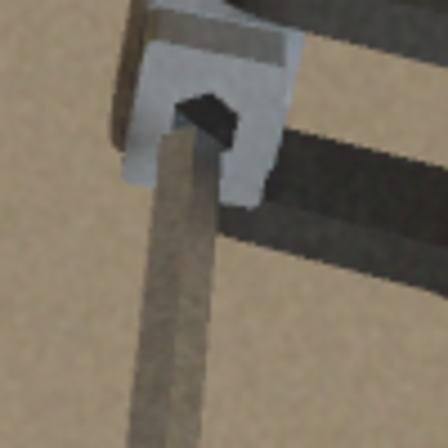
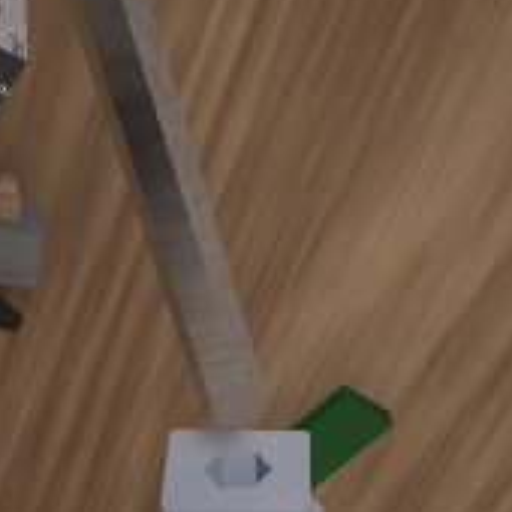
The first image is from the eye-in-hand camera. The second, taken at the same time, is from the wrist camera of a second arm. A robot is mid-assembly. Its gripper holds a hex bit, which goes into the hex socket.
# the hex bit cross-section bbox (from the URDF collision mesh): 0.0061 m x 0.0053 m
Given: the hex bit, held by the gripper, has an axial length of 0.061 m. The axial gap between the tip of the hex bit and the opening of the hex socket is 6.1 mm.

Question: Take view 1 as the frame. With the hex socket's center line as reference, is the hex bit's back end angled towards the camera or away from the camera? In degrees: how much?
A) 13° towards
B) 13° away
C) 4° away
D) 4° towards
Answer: B

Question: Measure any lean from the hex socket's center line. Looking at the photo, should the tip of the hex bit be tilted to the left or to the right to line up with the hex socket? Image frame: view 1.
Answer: To the left.

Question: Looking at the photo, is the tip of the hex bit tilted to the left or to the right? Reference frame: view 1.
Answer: To the right.

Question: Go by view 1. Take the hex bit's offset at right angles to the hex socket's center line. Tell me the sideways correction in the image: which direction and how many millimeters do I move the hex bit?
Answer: Right, 1.1 mm

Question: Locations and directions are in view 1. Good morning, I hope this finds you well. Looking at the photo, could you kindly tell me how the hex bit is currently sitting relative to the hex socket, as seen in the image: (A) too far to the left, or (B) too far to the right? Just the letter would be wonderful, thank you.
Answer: A

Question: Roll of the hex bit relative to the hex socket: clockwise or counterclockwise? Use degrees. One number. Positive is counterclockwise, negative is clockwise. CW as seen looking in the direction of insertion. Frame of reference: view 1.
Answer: 1
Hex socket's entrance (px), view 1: (204, 126)
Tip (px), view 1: (189, 151)
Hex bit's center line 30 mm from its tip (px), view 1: (166, 391)
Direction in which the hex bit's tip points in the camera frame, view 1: [0.04, -0.72, 0.70]
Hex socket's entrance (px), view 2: (237, 469)
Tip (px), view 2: (236, 408)
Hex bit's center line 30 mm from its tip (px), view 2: (140, 106)
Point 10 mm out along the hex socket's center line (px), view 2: (235, 379)
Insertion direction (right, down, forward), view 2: [-0.01, 0.78, 0.63]
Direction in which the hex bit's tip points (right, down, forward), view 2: [0.22, 0.76, 0.62]
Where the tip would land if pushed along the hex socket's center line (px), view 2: (238, 461)
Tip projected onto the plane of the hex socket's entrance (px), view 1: (191, 123)
